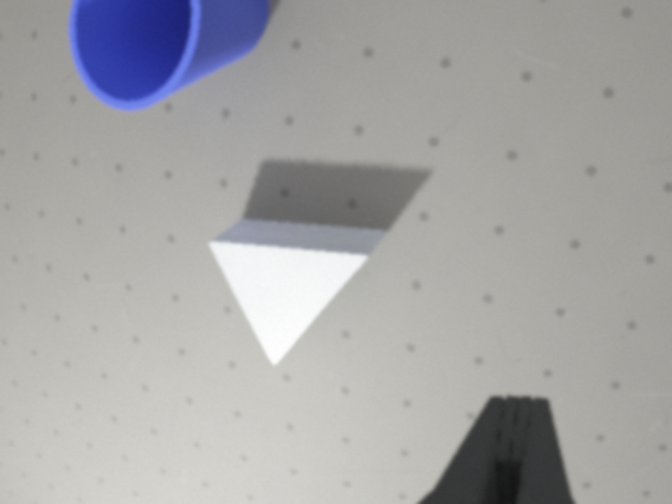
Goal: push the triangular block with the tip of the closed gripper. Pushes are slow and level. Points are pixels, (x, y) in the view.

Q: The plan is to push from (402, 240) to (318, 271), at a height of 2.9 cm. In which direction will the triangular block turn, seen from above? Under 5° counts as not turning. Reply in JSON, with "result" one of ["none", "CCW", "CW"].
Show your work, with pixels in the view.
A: In the view, it goes mostly left.
The center of mass is at (293, 275). Projected to the push's height, it's at (284, 284).
The push's line passes through the center of mass.
Pushing left, through the center of mass, slides it with almost no turn.
Answer: {"result": "none"}
